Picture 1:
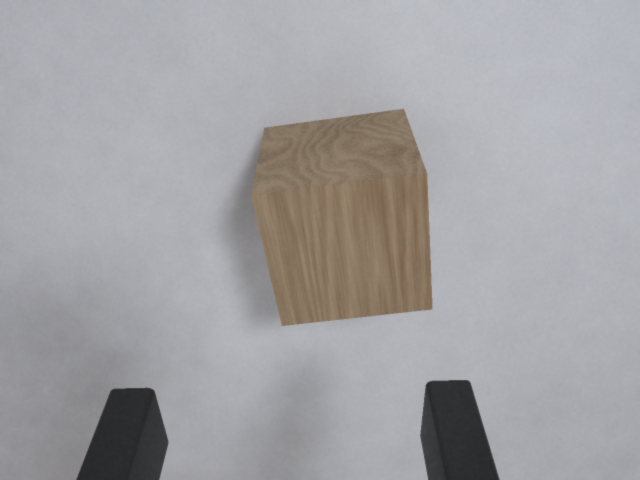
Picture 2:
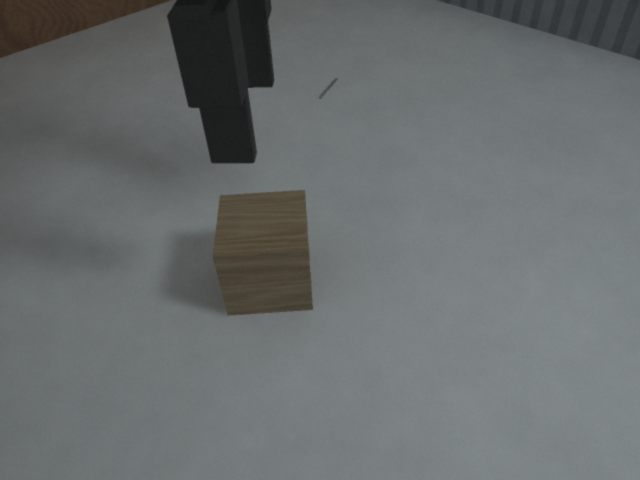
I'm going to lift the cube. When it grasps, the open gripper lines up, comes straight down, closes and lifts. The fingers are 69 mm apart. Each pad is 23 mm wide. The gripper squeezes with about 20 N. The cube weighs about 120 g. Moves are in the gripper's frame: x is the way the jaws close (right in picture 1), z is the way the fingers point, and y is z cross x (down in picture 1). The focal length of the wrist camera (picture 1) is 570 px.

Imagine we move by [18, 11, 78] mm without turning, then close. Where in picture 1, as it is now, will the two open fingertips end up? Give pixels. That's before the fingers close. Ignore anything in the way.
[258, 271] and [436, 267]

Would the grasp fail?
No
